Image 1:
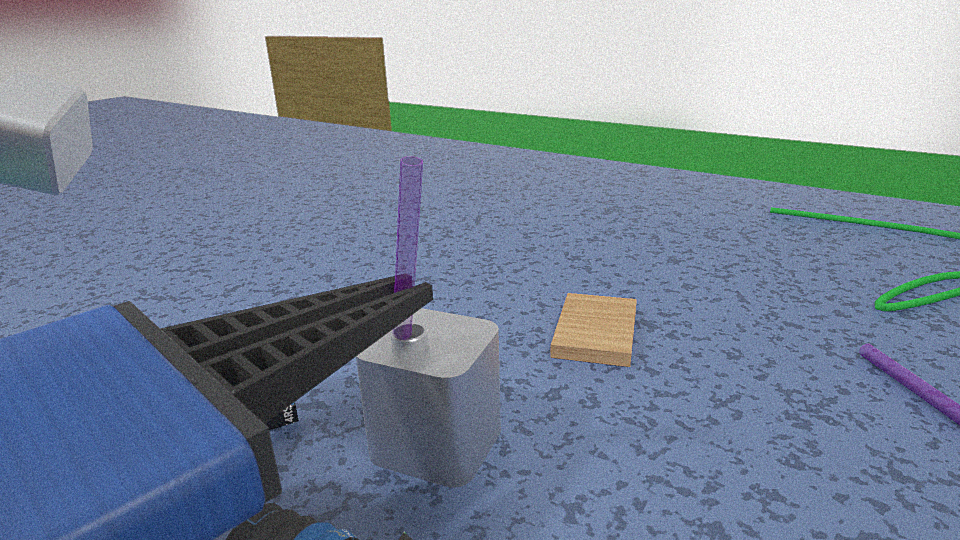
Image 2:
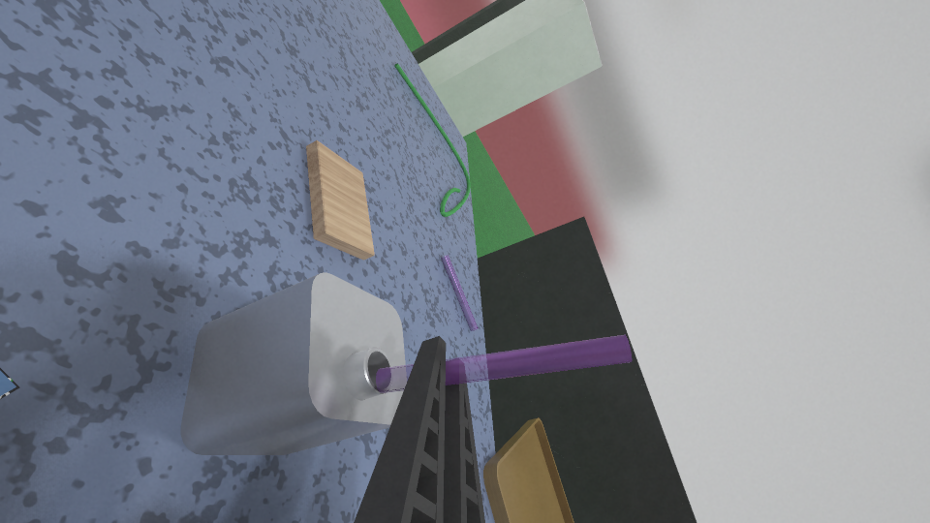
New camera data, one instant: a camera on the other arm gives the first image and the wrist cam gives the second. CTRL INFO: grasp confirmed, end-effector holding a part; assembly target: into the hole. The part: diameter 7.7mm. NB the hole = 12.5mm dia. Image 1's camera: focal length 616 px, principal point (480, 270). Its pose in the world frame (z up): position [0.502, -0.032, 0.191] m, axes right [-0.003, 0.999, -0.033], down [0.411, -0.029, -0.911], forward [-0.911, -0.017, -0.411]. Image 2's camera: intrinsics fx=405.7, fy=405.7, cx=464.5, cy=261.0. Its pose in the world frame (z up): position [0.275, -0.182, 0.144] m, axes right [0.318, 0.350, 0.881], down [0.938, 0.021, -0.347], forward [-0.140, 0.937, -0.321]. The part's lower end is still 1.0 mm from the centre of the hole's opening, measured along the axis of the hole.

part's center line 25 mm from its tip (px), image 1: (404, 283)
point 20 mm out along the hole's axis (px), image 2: (431, 353)
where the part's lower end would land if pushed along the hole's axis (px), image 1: (402, 335)

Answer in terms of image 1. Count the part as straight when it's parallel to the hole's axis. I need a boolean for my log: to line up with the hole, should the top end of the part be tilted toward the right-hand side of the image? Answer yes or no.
no

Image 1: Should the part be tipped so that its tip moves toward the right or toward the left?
Its tip should move toward the right.
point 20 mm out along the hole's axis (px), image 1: (405, 287)

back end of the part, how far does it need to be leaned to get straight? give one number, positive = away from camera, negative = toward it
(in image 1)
+11°

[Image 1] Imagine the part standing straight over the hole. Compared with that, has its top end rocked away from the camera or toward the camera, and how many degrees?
Toward the camera, 11 degrees.
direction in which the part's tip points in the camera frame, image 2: [-0.96, 0.18, 0.20]
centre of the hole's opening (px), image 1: (409, 331)
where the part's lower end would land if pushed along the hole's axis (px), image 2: (378, 381)

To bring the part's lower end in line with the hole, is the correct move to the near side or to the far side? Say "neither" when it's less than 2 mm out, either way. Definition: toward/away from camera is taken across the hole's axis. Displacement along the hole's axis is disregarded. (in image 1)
far side

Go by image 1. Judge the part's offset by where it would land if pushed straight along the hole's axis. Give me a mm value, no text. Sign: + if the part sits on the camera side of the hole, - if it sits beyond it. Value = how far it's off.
2.9
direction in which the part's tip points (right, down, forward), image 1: [-0.11, 0.82, 0.55]
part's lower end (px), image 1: (402, 333)
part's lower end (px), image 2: (381, 380)
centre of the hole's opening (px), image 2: (379, 369)

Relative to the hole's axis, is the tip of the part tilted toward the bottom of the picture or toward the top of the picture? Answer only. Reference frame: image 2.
up
